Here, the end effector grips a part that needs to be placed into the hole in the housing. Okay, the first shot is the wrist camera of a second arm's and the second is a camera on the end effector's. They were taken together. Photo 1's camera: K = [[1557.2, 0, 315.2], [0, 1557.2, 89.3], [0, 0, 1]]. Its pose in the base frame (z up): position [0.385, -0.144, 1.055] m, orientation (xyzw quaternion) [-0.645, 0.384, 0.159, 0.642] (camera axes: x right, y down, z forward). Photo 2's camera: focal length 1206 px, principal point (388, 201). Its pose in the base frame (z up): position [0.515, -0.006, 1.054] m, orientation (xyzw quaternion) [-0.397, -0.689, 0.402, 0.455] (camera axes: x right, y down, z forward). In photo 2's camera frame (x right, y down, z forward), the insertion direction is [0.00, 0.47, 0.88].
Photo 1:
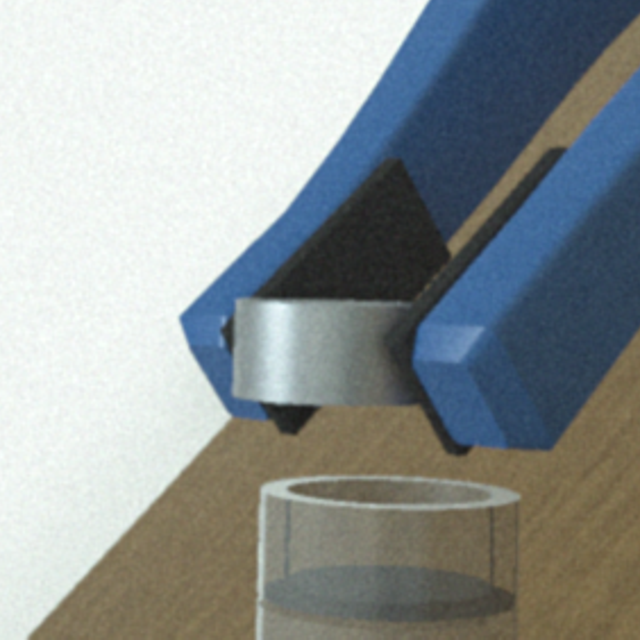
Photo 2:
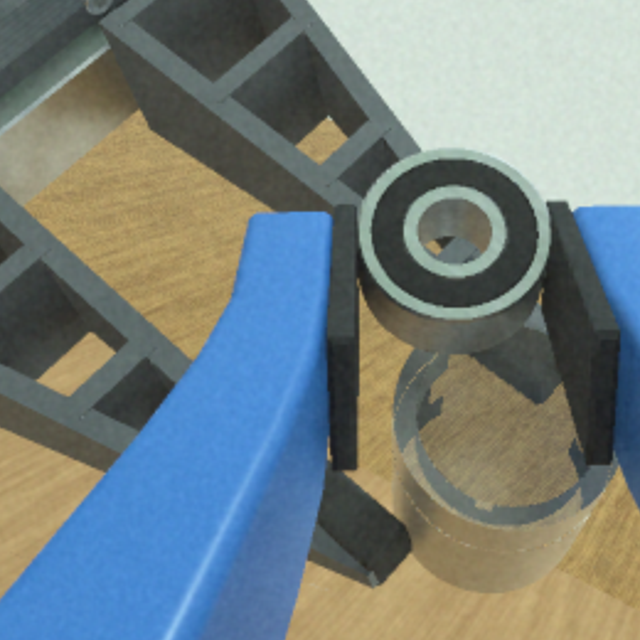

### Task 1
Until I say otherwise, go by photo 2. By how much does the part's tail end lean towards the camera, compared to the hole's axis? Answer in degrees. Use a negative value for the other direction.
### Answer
0
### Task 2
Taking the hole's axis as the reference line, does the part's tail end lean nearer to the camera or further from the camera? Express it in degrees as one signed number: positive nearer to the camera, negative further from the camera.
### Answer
0
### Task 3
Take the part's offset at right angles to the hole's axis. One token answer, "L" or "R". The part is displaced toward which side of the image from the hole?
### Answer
L
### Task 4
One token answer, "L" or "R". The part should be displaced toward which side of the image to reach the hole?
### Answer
R
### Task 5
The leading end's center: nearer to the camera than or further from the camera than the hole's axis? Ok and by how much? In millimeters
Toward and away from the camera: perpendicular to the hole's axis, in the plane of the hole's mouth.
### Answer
Further, 10 mm
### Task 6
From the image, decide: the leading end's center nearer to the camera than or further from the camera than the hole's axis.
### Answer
Further
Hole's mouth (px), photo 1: (390, 491)
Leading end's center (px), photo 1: (341, 398)
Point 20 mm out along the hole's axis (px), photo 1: (394, 264)
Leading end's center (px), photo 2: (450, 267)
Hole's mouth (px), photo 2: (510, 412)
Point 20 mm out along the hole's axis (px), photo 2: (531, 336)
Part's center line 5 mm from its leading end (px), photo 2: (453, 244)
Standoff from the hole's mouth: 9 mm
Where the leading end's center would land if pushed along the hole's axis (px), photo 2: (446, 304)
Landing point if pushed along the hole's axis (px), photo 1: (338, 508)
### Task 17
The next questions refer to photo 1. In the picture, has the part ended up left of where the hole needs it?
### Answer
Yes
